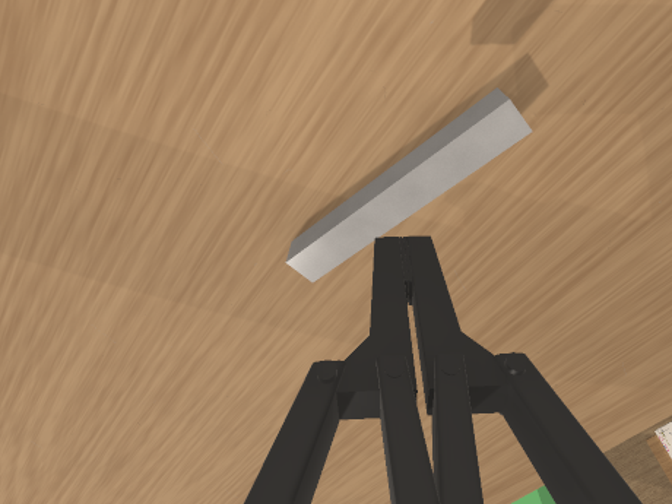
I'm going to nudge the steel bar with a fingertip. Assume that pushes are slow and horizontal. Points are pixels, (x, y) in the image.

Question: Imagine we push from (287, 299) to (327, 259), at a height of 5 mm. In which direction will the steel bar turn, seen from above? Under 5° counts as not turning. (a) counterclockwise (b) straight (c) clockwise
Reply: b
